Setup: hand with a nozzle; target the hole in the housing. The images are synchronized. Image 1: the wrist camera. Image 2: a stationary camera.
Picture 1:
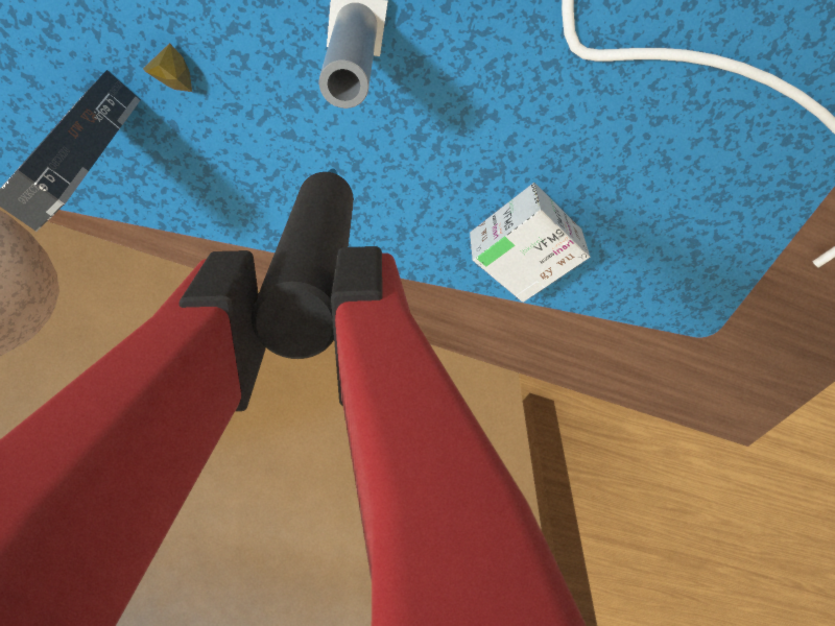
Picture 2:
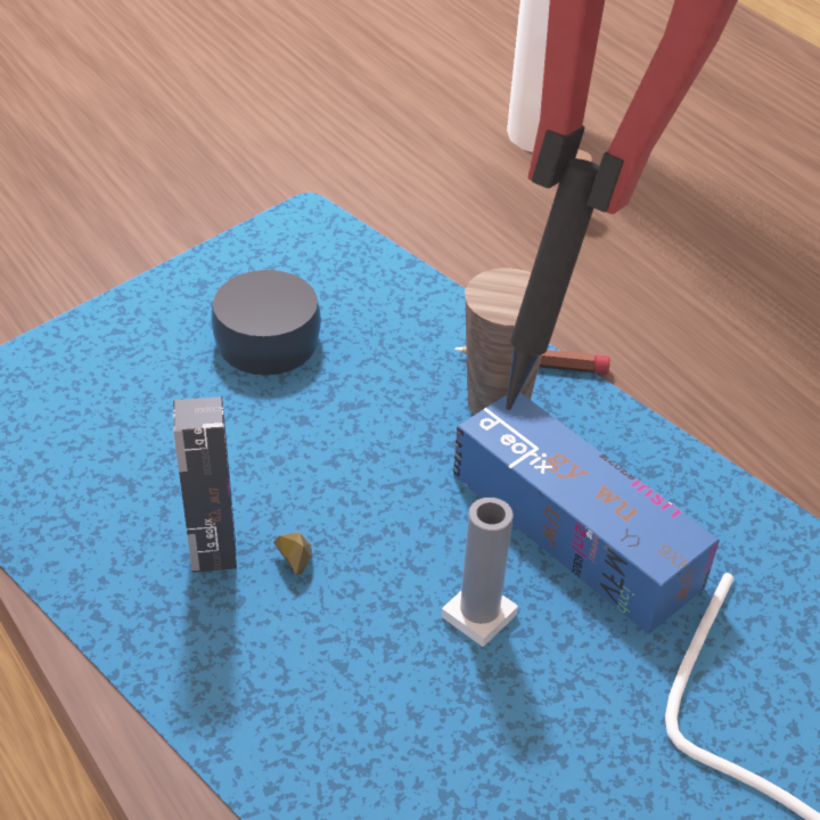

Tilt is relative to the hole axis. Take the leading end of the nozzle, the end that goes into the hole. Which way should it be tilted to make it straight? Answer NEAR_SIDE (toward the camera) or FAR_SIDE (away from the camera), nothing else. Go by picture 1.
NEAR_SIDE

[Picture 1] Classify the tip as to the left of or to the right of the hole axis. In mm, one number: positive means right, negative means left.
+2.2

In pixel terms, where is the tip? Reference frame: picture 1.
(333, 171)

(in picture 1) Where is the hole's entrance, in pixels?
(343, 85)

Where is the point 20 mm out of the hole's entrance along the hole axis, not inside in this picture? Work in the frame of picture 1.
(339, 107)

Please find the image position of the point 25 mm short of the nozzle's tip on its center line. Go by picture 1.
(327, 193)

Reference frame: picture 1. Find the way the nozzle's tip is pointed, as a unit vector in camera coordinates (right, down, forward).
[-0.05, -0.44, 0.90]

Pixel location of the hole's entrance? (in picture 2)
(491, 513)

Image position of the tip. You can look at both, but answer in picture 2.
(508, 408)

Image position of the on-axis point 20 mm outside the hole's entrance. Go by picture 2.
(494, 482)

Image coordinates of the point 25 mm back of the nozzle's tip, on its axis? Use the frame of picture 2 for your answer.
(524, 356)

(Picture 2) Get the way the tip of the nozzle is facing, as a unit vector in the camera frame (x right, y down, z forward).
[-0.23, 0.83, 0.51]

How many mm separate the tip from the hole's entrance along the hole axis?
65.9 mm

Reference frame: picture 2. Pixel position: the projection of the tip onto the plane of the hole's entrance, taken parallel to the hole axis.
(495, 515)

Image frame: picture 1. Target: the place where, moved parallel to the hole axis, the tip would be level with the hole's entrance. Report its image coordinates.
(349, 85)
